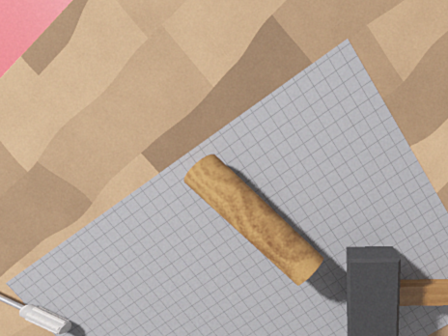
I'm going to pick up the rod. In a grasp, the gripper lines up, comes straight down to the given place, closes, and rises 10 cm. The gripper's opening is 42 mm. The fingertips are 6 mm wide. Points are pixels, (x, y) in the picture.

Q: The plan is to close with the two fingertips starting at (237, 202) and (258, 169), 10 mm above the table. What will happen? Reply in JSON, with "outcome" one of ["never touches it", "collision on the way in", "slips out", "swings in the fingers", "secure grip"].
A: {"outcome": "collision on the way in"}
